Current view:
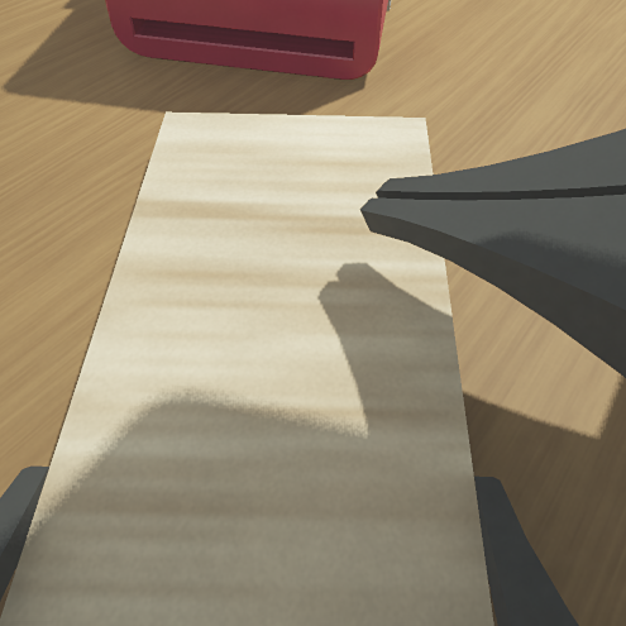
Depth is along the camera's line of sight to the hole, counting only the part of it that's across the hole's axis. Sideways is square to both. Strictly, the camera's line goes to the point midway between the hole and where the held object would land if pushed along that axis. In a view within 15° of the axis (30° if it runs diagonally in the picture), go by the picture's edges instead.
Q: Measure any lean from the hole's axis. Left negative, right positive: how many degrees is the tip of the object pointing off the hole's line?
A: -7.9°
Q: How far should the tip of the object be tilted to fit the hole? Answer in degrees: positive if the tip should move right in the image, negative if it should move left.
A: +7.9°
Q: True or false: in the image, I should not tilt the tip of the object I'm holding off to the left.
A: True
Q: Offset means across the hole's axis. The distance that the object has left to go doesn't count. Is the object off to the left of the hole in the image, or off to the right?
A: It's off to the right.
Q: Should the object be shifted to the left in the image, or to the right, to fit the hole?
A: It should be shifted to the left.
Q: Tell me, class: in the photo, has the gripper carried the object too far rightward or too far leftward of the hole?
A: It has carried it too far rightward.
